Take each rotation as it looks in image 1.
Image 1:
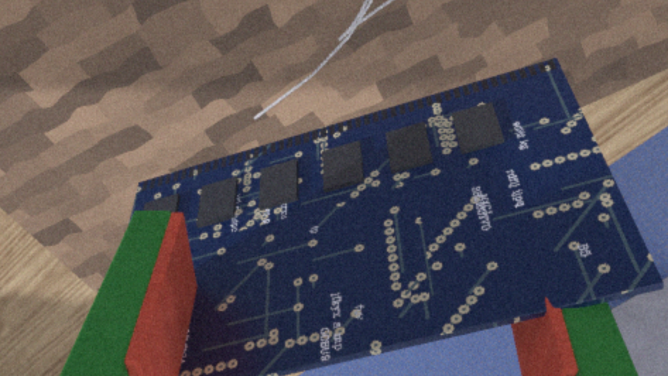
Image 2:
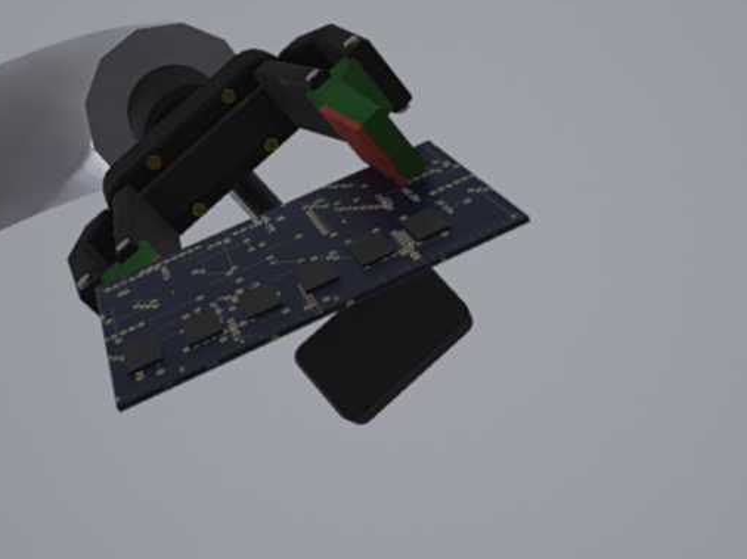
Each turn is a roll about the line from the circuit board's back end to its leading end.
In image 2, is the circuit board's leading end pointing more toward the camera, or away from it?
toward
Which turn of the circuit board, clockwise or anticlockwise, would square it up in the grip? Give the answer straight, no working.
clockwise
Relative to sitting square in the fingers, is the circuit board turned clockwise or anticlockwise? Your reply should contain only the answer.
anticlockwise
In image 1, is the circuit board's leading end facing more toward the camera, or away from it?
away
